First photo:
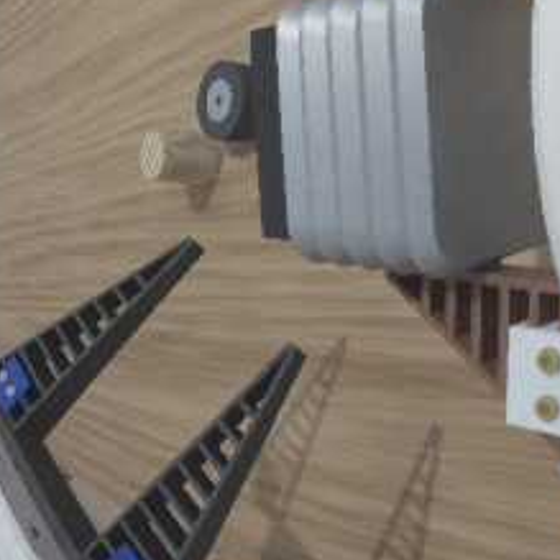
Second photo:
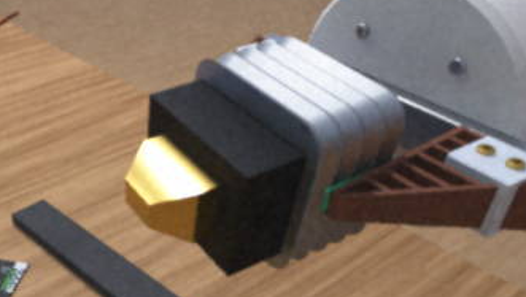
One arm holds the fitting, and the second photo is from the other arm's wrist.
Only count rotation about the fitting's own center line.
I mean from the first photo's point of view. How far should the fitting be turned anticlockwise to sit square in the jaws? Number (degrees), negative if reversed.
-5

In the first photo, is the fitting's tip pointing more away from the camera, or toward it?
away

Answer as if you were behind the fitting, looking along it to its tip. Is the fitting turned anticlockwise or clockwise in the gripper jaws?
anticlockwise

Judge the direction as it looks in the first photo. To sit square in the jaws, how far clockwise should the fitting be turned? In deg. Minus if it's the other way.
5

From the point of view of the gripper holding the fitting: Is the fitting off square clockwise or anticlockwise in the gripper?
anticlockwise
